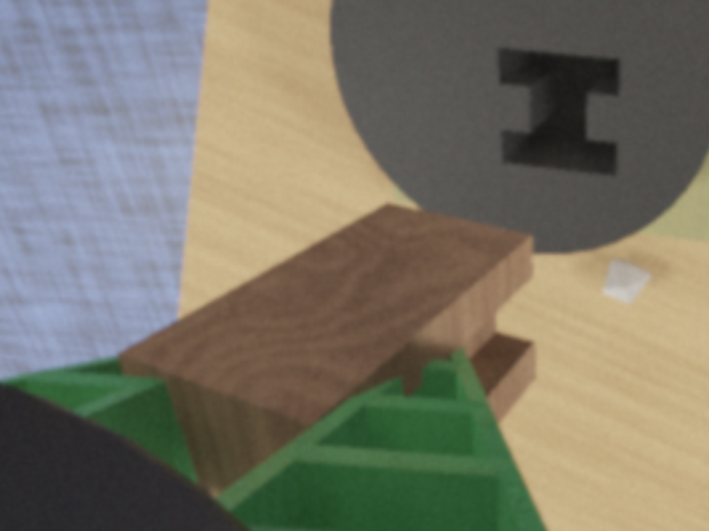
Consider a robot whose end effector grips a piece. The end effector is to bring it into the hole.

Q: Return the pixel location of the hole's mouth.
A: (558, 113)

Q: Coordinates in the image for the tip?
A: (462, 290)

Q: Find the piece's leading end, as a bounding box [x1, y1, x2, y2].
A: [390, 203, 536, 375]

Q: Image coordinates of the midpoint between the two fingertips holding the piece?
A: (363, 359)

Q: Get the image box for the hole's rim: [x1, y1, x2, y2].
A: [498, 47, 619, 175]

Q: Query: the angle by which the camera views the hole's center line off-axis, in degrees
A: 26

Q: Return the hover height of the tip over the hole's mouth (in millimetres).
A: 66.0

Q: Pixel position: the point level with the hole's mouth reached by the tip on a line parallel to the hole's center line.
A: (559, 170)

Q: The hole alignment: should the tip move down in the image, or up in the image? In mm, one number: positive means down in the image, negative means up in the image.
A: -18.3

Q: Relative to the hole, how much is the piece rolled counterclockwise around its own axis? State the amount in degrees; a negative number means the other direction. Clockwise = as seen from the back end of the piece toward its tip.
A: 1
